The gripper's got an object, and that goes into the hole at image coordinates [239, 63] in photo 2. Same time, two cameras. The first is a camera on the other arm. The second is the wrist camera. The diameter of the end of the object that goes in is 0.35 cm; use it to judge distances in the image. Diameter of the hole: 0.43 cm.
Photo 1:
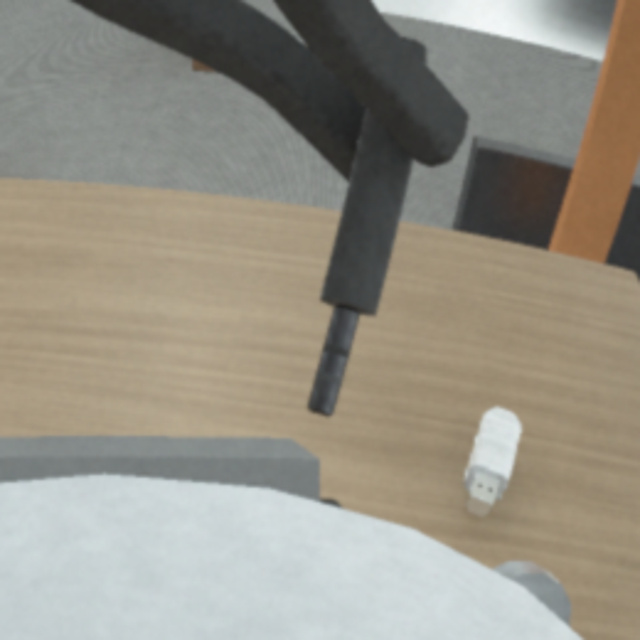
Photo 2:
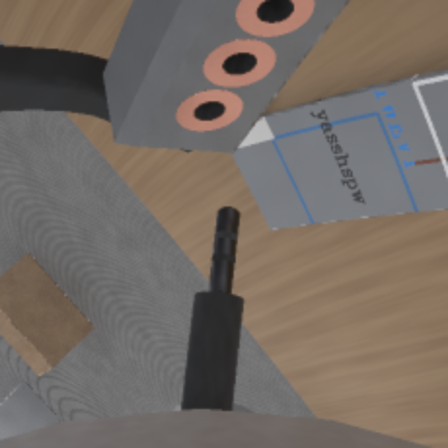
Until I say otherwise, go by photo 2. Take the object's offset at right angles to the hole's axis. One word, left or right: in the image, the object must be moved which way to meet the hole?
right

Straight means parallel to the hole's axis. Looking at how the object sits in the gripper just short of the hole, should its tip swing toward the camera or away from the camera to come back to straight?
Its tip should swing 6° away from the camera.

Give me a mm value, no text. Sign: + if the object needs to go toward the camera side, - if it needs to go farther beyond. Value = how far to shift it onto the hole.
26.4

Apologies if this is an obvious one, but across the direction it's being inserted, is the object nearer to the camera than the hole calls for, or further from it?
further

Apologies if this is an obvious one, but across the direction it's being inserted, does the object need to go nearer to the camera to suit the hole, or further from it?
nearer

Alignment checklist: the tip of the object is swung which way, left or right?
right

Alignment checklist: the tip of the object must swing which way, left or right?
left

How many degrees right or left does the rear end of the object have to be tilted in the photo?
19° right.
